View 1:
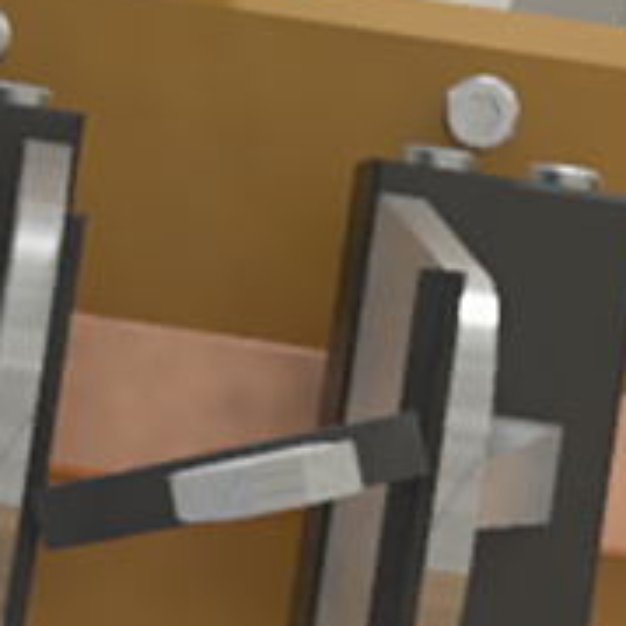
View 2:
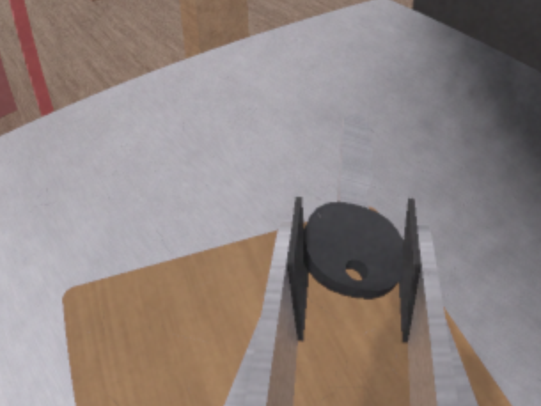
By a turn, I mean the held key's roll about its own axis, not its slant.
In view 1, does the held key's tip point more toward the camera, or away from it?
Toward
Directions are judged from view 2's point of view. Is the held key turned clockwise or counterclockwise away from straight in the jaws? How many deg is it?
20 degrees clockwise
